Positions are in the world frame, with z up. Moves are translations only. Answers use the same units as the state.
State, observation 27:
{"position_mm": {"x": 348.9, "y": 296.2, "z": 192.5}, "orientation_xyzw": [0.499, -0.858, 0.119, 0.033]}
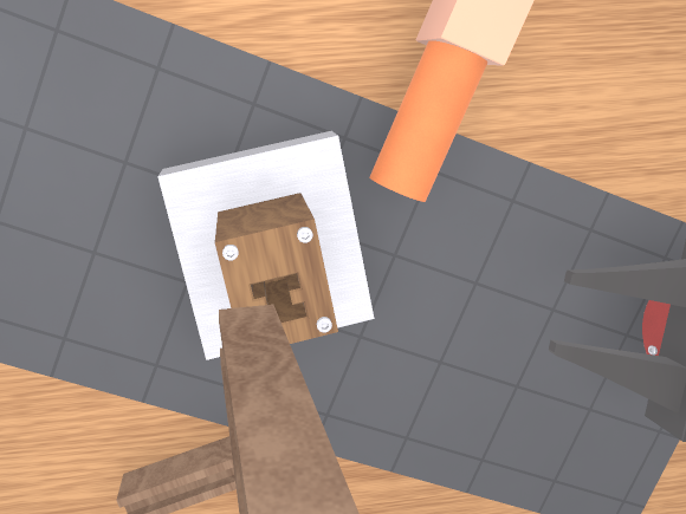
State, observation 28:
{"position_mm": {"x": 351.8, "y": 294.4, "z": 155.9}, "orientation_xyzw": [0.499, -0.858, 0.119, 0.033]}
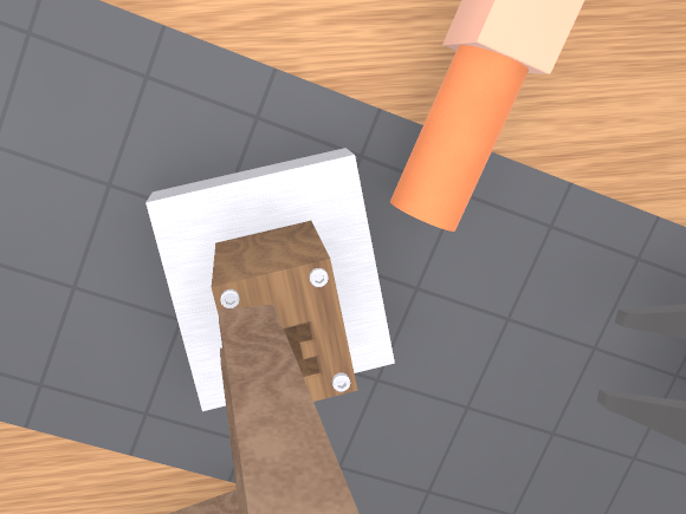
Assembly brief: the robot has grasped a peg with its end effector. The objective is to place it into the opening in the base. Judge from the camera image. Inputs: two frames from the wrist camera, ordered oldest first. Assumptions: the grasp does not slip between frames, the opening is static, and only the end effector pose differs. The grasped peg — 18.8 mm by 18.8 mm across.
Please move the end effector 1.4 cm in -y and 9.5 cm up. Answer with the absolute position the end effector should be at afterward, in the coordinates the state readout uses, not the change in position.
{"x": 351.8, "y": 280.4, "z": 250.9}

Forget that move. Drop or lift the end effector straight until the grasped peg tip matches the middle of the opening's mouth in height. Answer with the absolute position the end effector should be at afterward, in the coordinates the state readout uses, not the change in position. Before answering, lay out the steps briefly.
Now at {"x": 351.8, "y": 294.4, "z": 155.9}
Move by {"x": 0.0, "y": 0.0, "z": -7.7}
x: 351.8 + 0.0 = 351.8
y: 294.4 + 0.0 = 294.4
z: 155.9 - 7.7 = 148.2
Answer: {"x": 351.8, "y": 294.4, "z": 148.2}
